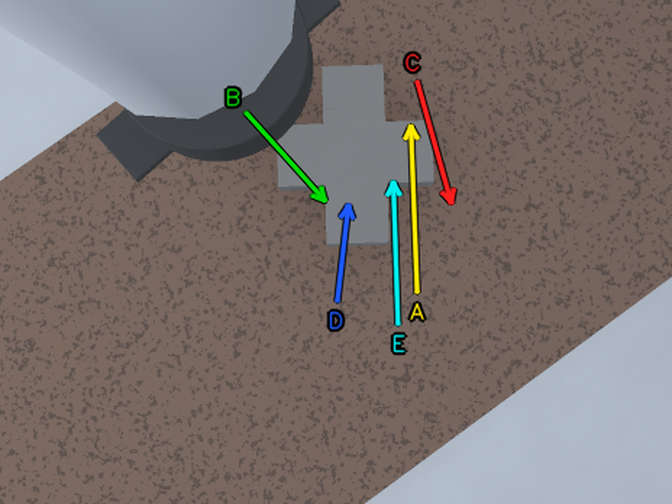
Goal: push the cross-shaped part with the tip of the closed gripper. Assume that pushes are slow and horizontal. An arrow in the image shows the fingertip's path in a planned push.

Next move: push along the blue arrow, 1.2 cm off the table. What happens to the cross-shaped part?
It slides along with almost no turn.
